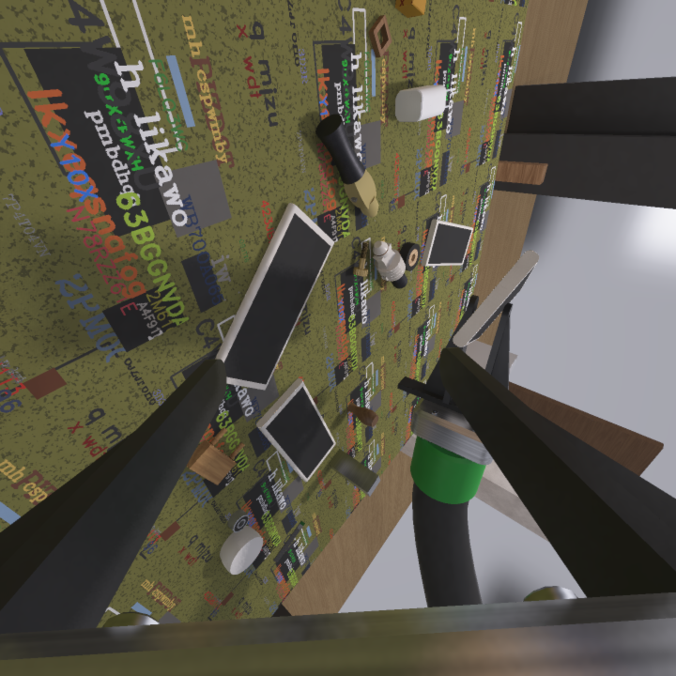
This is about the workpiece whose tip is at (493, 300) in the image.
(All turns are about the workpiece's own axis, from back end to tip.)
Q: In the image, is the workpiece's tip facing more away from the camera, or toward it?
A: toward
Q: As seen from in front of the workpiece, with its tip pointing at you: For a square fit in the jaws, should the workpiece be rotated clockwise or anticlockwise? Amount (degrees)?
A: anticlockwise, 22°
